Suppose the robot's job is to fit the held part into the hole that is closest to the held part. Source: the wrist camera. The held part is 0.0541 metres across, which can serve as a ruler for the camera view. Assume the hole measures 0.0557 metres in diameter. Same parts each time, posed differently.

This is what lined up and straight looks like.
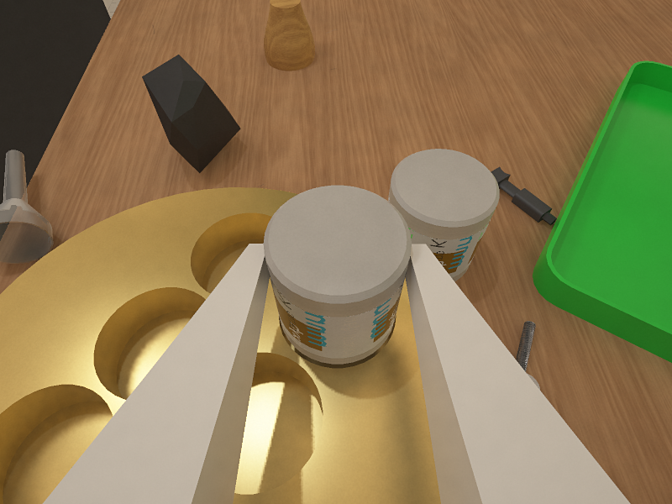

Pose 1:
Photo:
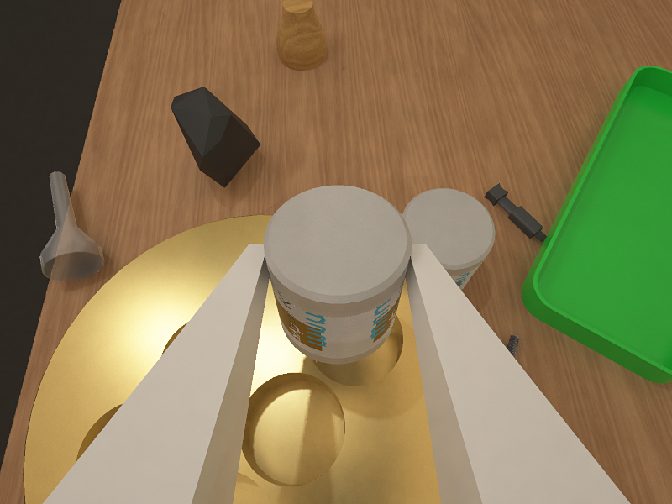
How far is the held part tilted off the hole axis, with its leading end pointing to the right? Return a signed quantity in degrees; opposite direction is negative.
0
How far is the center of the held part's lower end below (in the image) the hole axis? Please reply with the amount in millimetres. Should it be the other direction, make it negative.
1
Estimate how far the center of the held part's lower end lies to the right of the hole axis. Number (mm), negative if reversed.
-10
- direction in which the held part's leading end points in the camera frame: [0.00, 0.58, 0.81]

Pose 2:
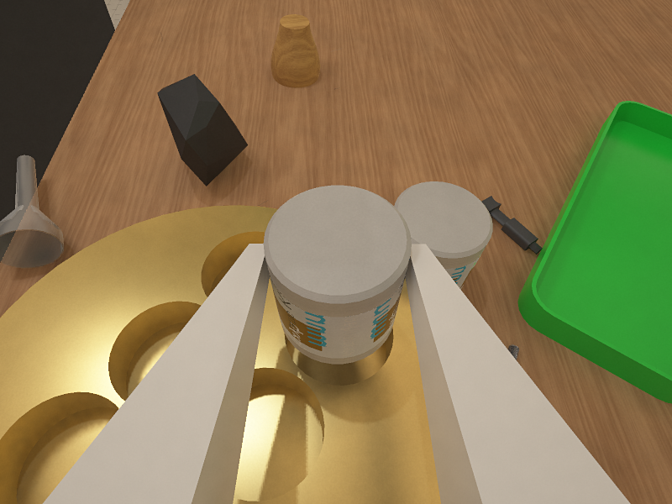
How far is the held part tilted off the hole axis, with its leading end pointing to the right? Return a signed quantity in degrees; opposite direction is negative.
3
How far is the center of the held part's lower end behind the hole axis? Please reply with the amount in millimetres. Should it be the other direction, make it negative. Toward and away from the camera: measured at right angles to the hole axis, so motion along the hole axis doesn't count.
1
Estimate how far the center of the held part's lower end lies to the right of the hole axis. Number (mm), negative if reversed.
-2
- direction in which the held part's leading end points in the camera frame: [0.00, 0.58, 0.81]

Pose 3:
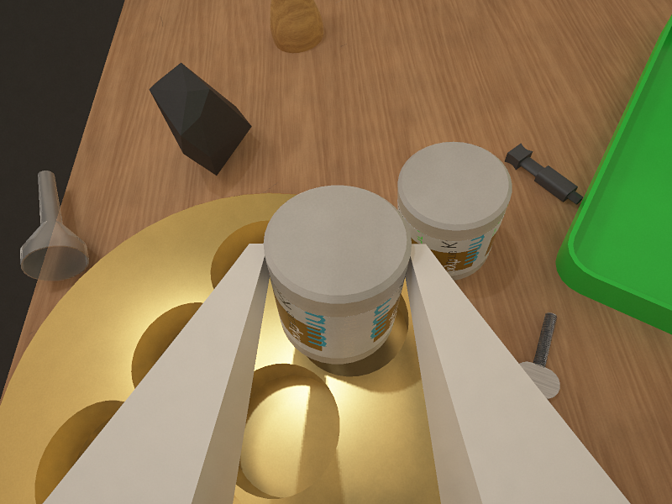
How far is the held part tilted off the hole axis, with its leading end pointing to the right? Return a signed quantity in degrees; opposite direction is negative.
-8
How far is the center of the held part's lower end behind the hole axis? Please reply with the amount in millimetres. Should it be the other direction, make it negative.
3
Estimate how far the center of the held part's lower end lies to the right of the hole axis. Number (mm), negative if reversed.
-5
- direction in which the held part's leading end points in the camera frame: [0.00, 0.58, 0.81]

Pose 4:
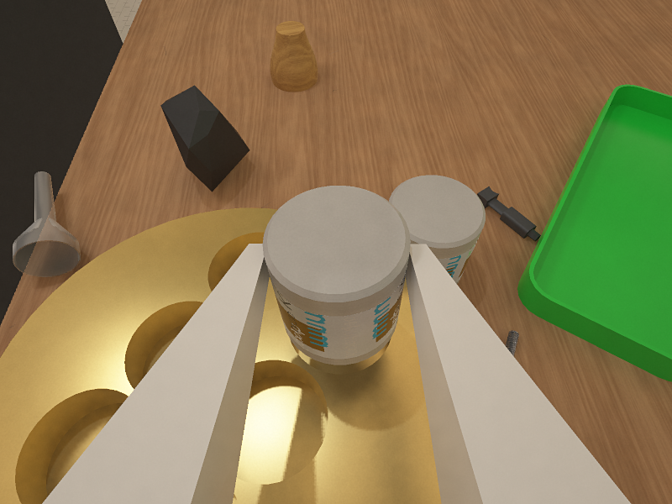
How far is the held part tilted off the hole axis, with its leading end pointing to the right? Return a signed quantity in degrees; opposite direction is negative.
2
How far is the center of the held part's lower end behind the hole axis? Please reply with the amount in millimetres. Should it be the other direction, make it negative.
-7
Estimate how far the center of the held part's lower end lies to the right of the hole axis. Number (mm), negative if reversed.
0
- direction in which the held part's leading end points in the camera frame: [0.04, 0.59, 0.81]

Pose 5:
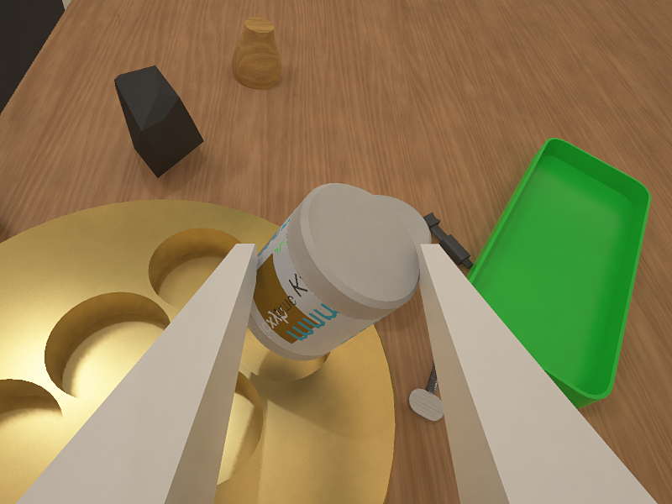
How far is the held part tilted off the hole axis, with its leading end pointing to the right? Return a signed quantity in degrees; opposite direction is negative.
-20
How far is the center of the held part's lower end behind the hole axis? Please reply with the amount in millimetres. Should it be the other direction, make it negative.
-4
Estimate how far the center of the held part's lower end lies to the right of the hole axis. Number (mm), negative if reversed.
1
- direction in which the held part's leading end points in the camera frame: [-0.54, 0.50, 0.68]
